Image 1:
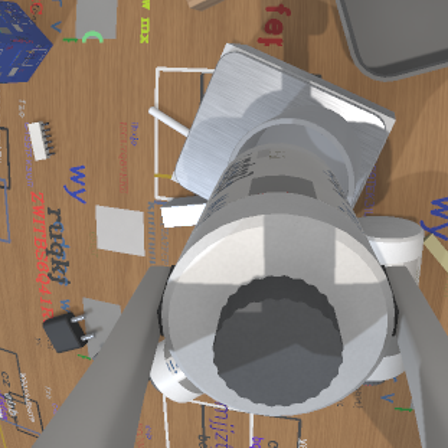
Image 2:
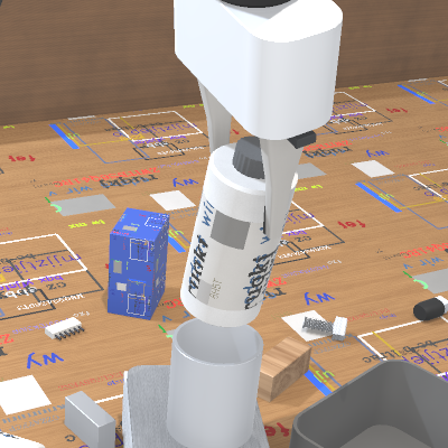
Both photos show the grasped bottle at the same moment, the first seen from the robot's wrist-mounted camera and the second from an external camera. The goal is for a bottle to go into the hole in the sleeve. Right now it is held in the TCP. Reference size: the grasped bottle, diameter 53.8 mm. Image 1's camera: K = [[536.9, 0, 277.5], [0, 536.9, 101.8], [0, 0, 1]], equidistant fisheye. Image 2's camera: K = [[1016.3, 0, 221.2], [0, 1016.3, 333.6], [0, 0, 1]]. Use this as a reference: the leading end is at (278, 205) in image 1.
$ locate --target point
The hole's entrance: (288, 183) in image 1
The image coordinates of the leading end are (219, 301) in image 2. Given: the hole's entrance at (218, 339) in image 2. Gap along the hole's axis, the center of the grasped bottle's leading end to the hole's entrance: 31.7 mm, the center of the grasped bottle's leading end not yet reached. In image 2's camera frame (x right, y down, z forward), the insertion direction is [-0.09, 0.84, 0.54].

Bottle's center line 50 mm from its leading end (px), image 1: (278, 245)
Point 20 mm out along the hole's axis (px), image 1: (280, 193)
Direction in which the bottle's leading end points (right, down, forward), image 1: [0.00, -0.07, 1.00]
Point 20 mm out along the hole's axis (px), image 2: (220, 314)
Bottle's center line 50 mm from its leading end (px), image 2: (235, 242)
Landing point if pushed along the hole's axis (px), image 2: (215, 341)
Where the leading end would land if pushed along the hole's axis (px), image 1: (291, 188)
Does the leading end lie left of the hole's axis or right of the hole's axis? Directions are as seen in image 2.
Left
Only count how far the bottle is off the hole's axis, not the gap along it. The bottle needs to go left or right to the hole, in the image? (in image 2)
Right
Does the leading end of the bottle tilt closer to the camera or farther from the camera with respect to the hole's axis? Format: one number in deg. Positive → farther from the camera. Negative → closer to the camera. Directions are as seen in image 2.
9
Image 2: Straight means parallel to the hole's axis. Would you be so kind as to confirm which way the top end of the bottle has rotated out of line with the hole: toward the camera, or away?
Toward
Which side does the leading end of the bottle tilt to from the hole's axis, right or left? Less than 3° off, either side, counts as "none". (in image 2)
Left
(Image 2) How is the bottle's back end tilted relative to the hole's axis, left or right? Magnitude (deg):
Right, 7°
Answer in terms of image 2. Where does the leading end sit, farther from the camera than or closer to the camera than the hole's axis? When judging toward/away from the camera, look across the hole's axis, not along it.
Closer
